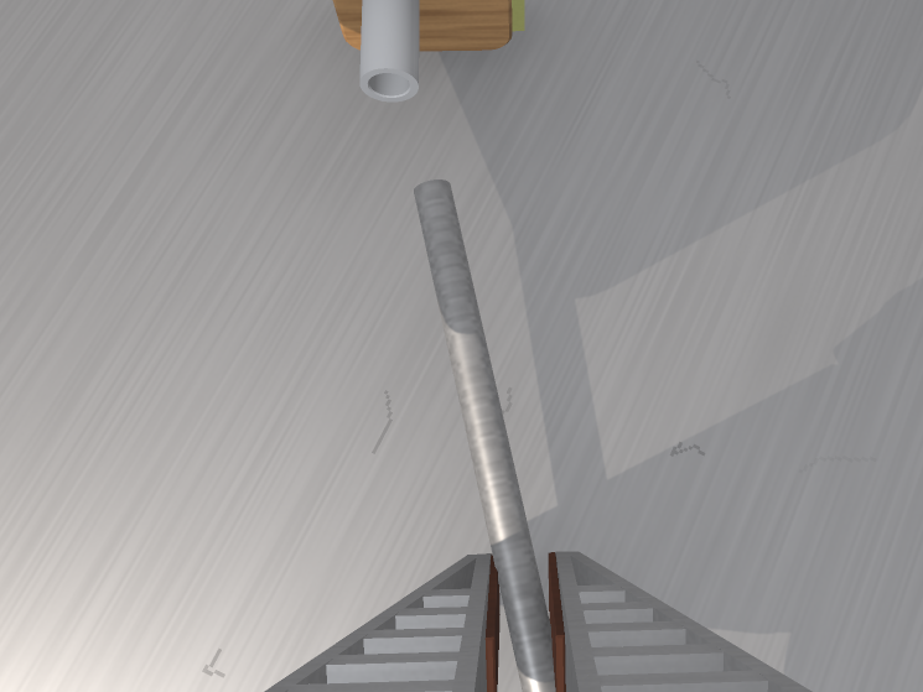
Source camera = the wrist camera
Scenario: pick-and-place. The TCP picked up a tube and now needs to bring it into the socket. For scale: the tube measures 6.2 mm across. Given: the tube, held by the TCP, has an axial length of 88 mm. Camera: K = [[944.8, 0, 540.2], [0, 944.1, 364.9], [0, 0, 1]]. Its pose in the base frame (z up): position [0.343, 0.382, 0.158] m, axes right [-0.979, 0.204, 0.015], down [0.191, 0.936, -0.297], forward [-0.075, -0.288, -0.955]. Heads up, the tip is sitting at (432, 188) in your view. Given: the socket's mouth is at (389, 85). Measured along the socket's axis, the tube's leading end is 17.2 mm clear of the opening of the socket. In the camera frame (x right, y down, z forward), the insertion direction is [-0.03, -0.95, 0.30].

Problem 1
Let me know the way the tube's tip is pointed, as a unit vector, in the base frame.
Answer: [0.02, -1.00, 0.07]
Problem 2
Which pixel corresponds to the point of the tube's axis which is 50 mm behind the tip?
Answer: (497, 484)
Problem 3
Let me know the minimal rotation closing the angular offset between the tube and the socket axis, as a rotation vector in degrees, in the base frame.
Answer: [4, -1, -12]
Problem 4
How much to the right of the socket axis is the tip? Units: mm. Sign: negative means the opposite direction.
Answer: 7.2
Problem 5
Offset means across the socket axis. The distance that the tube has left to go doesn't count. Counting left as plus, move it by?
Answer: 7.2 mm
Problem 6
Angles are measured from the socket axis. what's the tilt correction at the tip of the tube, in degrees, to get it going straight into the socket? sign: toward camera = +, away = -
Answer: -3°
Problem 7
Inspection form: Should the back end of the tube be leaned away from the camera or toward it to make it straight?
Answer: The back end should be leaned 3° toward the camera.
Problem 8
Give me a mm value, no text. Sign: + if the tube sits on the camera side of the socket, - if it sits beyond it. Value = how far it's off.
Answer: -2.8
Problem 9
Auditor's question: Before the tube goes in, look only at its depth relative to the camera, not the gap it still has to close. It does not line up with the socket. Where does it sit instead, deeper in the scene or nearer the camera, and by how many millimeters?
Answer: Deeper in the scene, 2.8 mm
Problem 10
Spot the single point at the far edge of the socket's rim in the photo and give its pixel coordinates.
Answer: (389, 96)
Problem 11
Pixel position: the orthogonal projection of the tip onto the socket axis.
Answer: (387, 178)
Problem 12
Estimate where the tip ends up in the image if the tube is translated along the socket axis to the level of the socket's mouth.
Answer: (432, 97)
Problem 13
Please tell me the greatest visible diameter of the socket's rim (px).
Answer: 40 px
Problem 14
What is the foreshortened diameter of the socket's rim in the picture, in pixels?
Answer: 23 px
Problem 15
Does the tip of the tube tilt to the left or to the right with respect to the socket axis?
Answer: Left
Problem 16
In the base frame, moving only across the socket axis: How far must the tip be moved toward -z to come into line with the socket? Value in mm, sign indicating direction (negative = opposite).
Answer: -3.7
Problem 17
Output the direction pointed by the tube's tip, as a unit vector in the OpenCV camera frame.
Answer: [-0.23, -0.95, 0.21]
